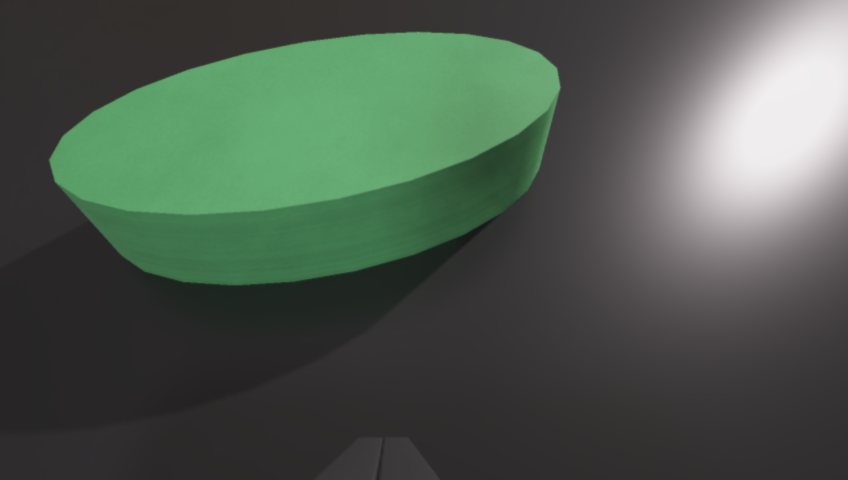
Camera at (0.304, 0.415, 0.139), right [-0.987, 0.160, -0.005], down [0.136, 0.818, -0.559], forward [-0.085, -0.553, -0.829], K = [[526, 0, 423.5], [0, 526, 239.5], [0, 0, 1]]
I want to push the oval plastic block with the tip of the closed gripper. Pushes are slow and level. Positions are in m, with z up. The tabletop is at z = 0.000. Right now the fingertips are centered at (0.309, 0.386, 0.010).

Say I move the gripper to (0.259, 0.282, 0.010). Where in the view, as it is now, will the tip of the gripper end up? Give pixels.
(492, 118)

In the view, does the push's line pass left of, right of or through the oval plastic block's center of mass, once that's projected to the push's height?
Right of it

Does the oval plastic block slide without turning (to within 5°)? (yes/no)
no
